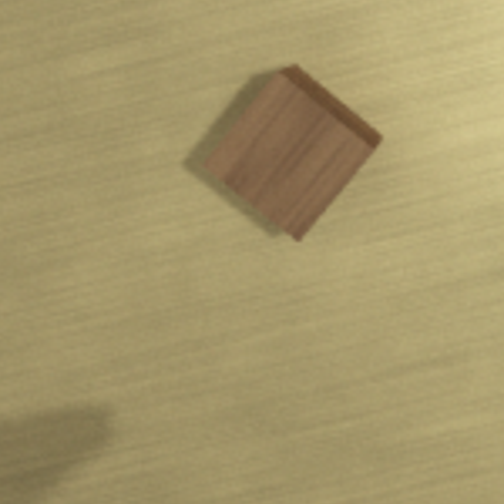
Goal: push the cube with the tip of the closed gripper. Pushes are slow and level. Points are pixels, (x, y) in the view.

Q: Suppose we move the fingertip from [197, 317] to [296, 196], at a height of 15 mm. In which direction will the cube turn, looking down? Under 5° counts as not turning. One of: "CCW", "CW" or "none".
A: CCW
